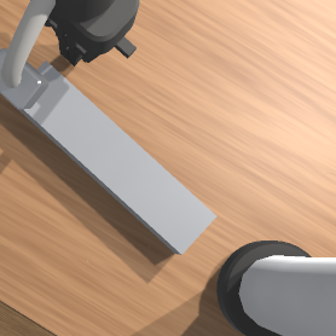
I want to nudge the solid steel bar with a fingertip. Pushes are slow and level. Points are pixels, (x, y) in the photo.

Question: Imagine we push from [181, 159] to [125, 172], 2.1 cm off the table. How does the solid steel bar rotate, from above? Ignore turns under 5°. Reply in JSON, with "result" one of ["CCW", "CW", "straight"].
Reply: {"result": "CW"}
